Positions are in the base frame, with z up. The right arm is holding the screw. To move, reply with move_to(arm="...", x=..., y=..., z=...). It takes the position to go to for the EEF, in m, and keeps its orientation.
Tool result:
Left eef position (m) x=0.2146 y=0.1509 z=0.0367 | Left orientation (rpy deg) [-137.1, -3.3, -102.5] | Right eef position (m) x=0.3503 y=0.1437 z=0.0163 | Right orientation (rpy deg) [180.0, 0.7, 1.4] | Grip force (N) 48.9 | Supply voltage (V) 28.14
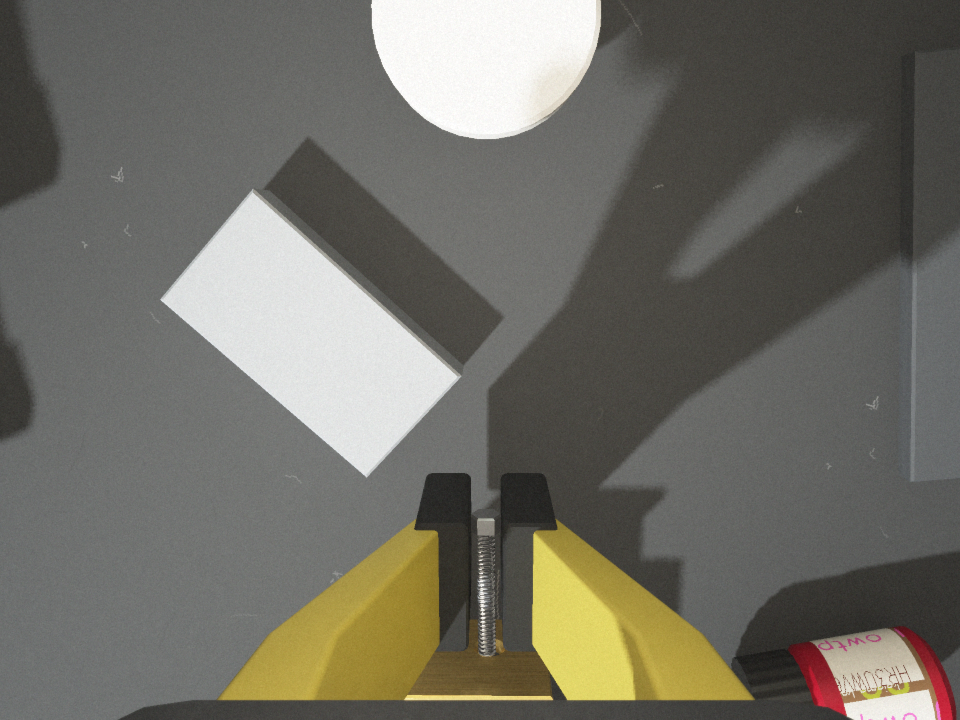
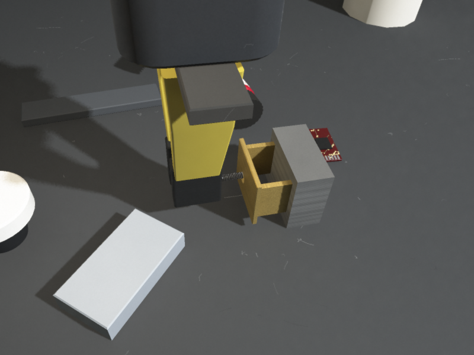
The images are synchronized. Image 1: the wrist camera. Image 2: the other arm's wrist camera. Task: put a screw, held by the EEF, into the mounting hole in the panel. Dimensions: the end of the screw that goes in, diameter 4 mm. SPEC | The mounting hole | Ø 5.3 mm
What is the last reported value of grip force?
48.9 N
